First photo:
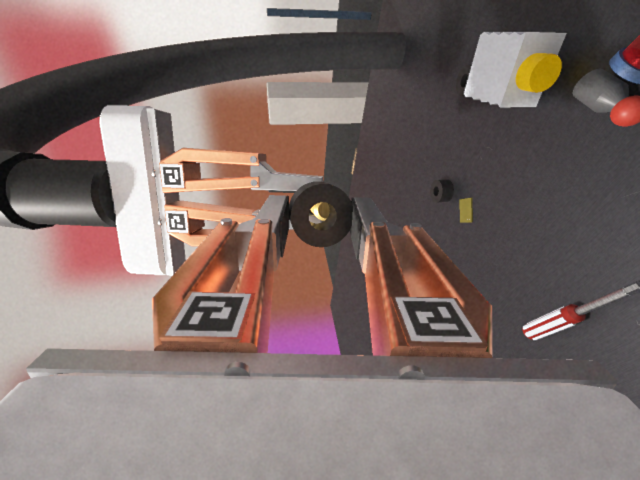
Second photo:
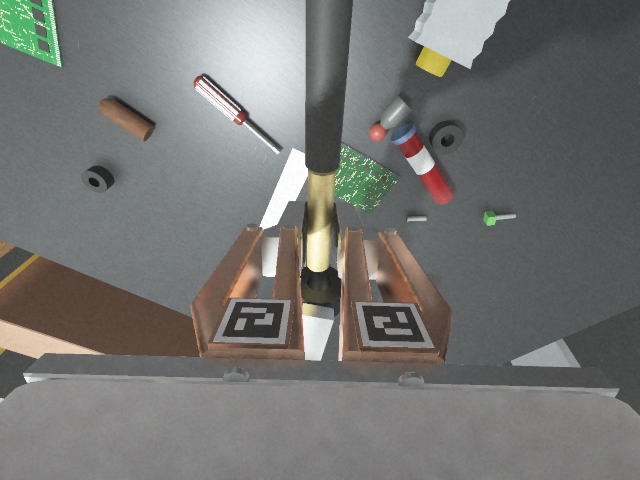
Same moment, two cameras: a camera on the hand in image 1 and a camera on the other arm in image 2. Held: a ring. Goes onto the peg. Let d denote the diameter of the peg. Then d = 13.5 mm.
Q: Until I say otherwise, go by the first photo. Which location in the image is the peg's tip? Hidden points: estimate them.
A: (325, 210)

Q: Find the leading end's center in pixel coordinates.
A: (317, 210)

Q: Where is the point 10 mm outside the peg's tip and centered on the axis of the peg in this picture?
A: (329, 213)

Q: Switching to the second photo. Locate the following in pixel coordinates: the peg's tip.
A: (317, 266)

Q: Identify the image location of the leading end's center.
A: (318, 282)

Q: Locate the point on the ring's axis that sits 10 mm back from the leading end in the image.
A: (318, 293)

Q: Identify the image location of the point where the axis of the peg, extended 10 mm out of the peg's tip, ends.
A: (317, 277)

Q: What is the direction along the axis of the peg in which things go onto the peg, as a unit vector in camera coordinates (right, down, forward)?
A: [0.03, -0.77, -0.64]

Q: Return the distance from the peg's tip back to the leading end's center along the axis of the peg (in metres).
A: 0.007

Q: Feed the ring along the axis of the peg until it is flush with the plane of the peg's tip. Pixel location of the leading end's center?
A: (319, 273)

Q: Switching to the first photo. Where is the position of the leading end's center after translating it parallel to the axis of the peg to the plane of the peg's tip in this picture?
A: (315, 208)

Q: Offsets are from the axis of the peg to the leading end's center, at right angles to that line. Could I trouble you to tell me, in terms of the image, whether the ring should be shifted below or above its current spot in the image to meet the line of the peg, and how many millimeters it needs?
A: Below, 1 mm

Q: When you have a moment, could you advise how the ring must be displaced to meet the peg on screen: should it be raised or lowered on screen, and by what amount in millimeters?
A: Lowered, 1 mm
